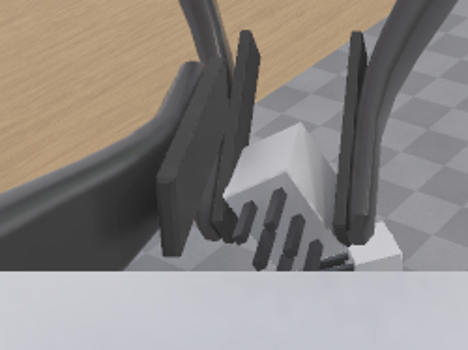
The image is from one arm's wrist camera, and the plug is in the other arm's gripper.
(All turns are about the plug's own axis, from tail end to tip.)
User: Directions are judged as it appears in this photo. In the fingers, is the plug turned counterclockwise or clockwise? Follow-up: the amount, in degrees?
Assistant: 27° counterclockwise
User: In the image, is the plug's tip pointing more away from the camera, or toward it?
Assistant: toward
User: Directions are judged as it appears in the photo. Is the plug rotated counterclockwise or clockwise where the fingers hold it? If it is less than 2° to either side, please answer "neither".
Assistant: counterclockwise
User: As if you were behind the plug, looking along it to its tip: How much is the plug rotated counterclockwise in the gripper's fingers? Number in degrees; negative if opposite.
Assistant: -27
